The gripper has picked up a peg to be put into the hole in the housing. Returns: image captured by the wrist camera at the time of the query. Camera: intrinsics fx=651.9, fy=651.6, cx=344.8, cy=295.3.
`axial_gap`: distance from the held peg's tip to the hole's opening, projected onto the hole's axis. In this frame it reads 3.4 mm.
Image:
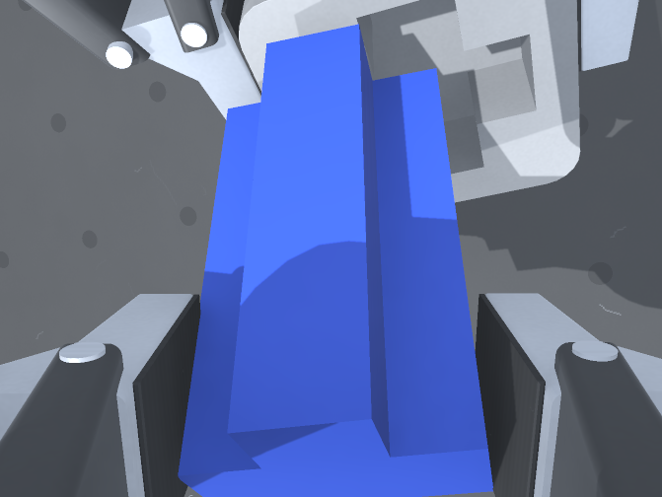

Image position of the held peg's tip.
(339, 122)
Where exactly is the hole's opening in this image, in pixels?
(426, 100)
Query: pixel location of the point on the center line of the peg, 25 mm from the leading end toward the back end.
(339, 219)
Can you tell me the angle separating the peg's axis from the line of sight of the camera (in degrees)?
41
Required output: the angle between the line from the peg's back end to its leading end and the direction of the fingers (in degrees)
38
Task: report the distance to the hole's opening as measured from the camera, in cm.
13.4 cm
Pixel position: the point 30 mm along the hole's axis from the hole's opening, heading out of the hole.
(438, 209)
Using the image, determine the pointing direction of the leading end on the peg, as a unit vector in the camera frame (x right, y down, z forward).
[-0.01, -0.83, 0.56]
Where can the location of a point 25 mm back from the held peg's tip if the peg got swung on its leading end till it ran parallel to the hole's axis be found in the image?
(336, 213)
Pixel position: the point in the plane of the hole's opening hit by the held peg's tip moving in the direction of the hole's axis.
(339, 112)
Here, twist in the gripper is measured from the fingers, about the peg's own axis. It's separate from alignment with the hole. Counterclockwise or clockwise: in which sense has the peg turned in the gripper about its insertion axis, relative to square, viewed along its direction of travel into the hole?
Counterclockwise
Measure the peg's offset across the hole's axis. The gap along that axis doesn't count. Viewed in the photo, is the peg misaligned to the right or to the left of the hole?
Left
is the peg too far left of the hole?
yes
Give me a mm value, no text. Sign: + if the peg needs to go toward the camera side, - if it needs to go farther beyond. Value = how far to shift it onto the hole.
2
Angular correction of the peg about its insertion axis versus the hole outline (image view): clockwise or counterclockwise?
counterclockwise
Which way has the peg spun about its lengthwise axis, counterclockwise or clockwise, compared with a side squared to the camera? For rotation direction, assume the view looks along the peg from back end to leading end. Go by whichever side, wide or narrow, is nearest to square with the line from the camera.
Counterclockwise
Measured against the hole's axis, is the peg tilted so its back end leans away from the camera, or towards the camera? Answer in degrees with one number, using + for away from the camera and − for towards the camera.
3
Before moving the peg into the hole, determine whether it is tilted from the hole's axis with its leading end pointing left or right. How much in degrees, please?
1° left
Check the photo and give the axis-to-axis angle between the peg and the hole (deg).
3
